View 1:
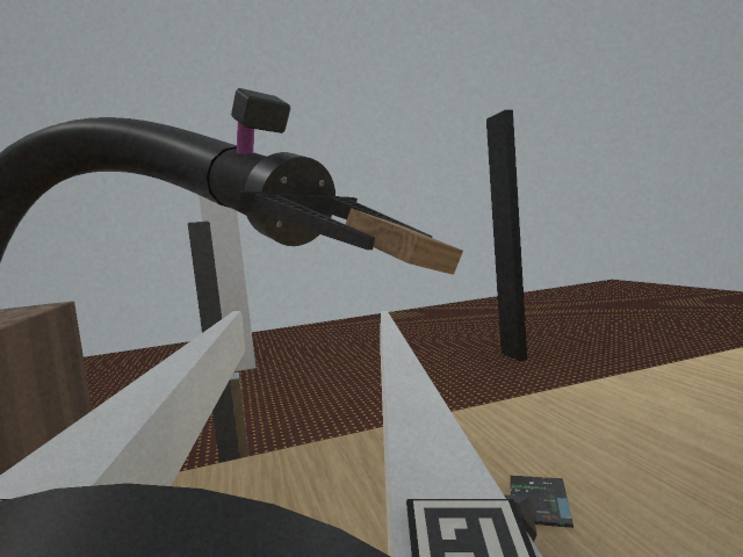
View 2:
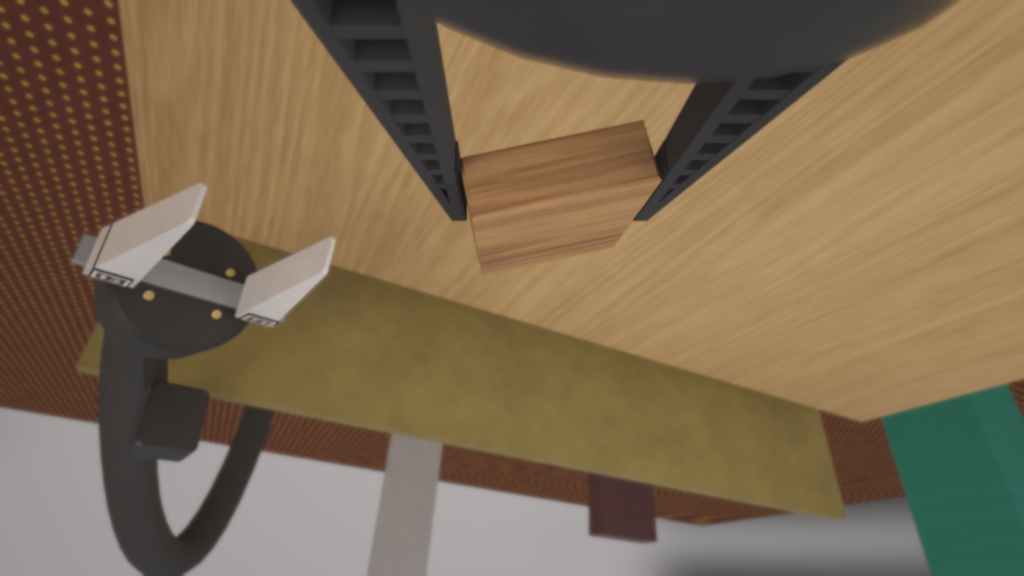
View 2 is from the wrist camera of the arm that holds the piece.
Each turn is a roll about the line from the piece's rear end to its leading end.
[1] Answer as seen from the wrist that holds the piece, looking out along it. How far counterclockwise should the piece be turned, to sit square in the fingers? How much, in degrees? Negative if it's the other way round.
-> -13
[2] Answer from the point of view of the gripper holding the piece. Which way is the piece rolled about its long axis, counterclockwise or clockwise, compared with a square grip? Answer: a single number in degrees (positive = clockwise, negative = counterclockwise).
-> -13
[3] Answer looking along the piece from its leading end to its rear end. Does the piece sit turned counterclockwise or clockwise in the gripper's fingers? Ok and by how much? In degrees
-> clockwise, 13 degrees
